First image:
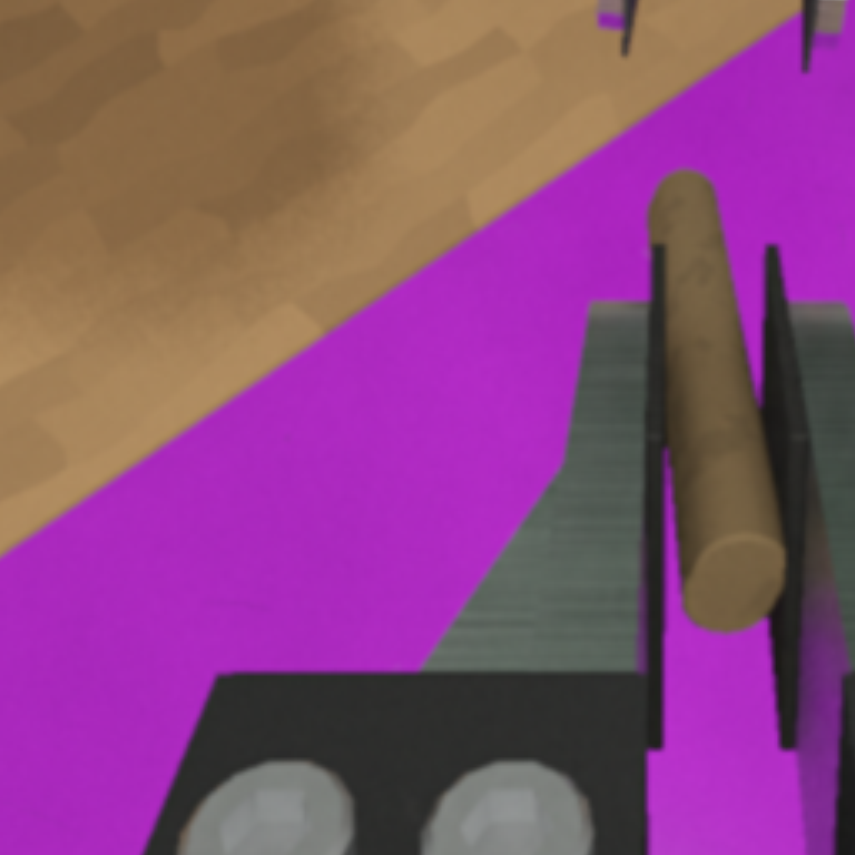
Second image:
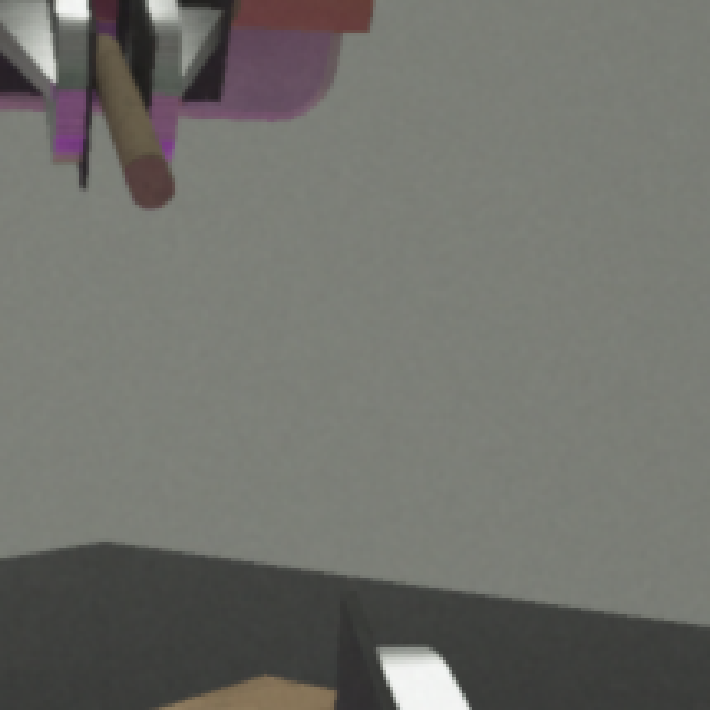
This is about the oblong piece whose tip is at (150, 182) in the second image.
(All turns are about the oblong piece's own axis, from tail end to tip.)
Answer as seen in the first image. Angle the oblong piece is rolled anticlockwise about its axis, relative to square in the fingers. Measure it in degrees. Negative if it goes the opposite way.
-22
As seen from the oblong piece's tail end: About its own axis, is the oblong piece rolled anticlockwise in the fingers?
No
